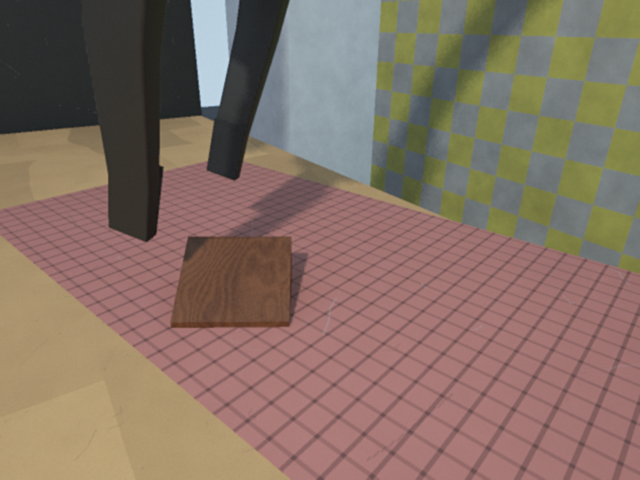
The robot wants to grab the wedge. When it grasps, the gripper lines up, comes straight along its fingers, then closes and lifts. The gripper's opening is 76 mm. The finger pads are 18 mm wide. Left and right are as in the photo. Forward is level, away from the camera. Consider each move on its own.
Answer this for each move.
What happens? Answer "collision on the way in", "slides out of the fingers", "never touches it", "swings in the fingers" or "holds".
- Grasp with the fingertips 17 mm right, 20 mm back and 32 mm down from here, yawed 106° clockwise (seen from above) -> slides out of the fingers
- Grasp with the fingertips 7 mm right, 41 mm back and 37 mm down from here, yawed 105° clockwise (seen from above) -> slides out of the fingers
